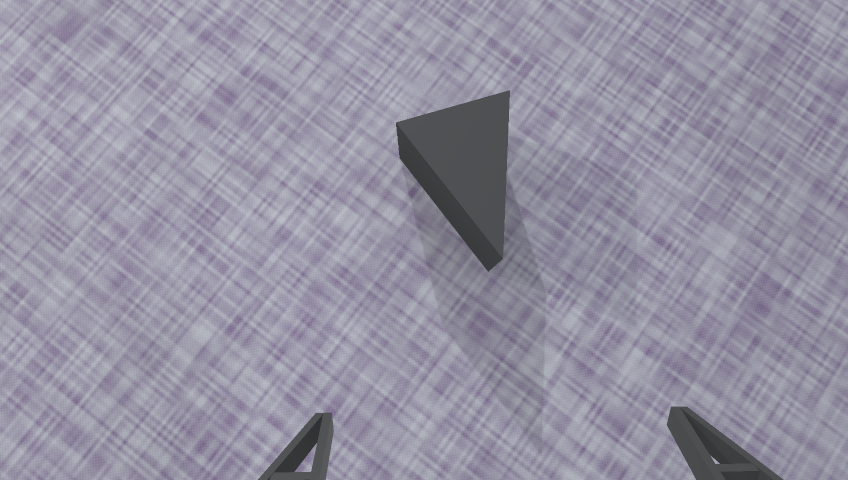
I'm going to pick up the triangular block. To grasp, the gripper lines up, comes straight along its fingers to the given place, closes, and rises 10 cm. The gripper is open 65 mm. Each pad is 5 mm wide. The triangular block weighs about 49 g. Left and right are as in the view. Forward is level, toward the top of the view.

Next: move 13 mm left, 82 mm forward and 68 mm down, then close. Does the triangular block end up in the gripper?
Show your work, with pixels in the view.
Open fingertips: (330, 134) and (524, 132)
Their height above the table: 56 mm
Way in: clear.
Between the pads: nothing. They close 15 mm short of it.
Answer: No.

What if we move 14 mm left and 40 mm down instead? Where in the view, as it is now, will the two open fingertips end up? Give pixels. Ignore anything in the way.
(302, 398) and (549, 393)

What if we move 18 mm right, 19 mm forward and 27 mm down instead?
(426, 325) and (690, 320)
